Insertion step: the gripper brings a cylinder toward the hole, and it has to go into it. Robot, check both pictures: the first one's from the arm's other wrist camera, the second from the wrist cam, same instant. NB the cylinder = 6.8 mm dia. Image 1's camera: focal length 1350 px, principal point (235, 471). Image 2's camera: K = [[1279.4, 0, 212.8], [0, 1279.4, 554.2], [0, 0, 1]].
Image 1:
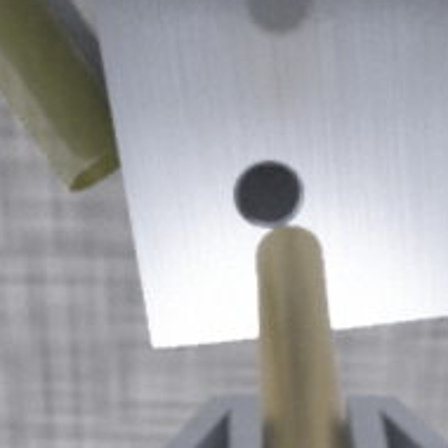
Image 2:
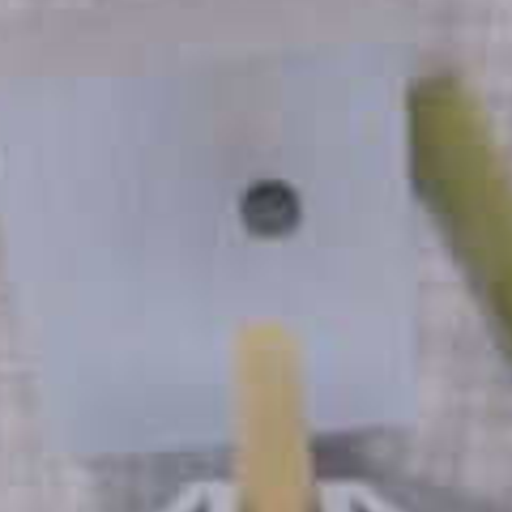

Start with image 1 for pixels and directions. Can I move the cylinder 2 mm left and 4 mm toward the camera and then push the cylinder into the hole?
Not yet. That move goes the wrong way. Tilt the cylinder's rear end 2.7° toward the camera, pivoting on its tip. Move the cylinder 2 mm left and 4 mm away from the camera. Then slide it straight in.
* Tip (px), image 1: (289, 256)
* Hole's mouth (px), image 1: (268, 195)
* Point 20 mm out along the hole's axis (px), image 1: (270, 263)
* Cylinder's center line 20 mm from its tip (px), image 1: (296, 358)
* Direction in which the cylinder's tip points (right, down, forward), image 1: [0.00, -0.57, 0.82]
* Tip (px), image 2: (264, 349)
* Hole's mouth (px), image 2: (269, 211)
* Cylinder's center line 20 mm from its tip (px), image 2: (271, 445)
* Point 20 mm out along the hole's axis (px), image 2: (278, 285)
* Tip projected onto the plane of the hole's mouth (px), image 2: (254, 242)
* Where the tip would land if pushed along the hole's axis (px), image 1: (284, 163)

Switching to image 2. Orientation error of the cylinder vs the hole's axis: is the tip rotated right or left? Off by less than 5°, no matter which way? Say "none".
none
